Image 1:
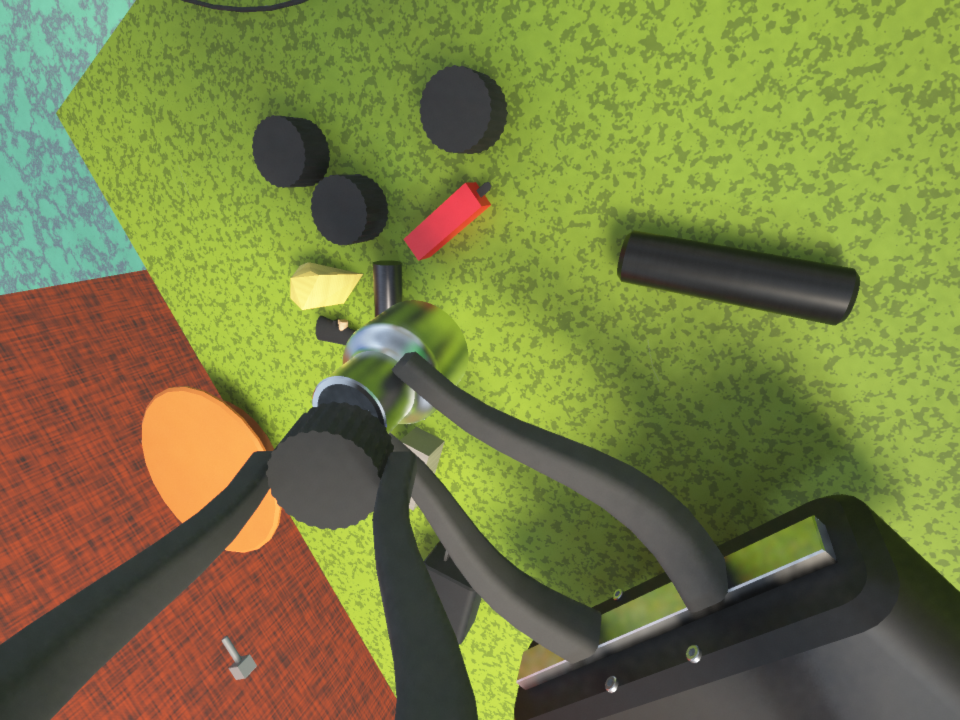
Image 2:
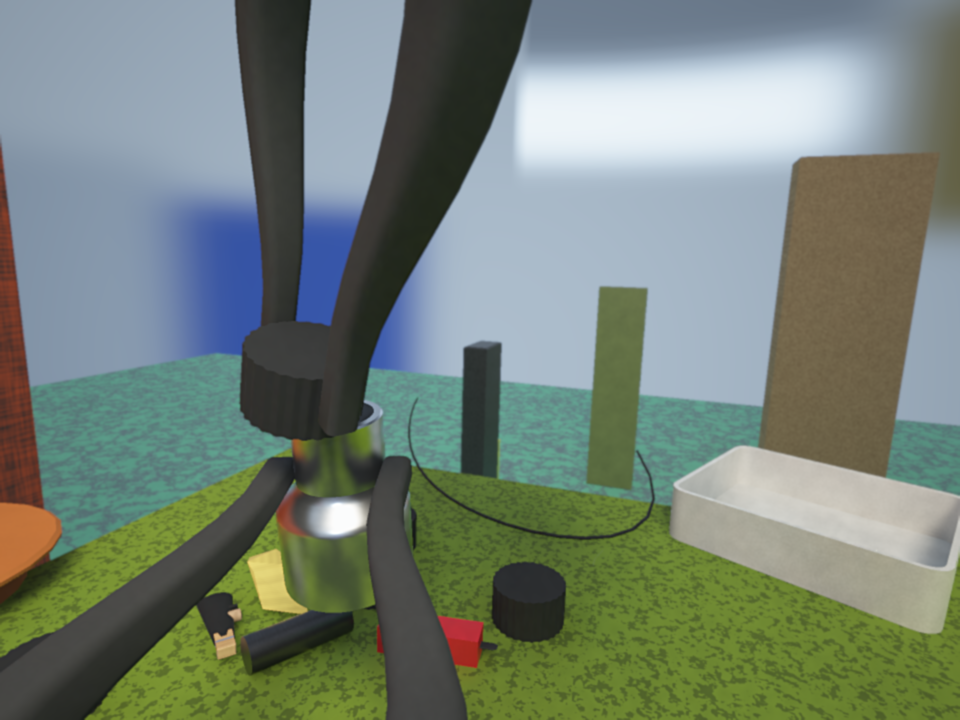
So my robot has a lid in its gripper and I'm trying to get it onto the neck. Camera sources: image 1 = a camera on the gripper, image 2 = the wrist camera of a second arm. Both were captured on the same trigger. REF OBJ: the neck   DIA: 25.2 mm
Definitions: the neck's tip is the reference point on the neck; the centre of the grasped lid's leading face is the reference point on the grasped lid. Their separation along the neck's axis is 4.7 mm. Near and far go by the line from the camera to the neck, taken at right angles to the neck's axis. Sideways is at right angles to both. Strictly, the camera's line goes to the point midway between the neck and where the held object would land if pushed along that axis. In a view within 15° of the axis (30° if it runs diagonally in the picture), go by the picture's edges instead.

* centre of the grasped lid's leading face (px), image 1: (342,449)
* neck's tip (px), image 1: (347,415)
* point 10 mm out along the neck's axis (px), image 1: (328,433)
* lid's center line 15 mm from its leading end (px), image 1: (326,477)
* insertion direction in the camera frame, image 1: [0.34, -0.41, 0.85]
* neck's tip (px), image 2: (336,413)
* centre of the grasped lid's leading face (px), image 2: (303,405)
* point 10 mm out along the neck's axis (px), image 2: (332,379)
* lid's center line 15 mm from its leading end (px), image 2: (308,355)
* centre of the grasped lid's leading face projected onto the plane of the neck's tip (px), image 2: (304,421)
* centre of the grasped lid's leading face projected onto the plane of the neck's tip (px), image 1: (351,440)
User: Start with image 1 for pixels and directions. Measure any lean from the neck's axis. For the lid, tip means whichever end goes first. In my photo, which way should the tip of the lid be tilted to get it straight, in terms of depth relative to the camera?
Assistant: Toward the camera
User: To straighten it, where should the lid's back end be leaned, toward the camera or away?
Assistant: It should be leaned away from the camera.
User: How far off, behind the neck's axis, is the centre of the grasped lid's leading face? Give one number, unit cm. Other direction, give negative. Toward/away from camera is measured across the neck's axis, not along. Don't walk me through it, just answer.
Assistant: 0.64
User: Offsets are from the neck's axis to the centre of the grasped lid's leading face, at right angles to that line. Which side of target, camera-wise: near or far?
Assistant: Far.
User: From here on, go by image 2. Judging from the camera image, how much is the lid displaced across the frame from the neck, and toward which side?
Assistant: 8.2 mm toward the left
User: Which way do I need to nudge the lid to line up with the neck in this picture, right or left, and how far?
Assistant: Right, 8.2 mm
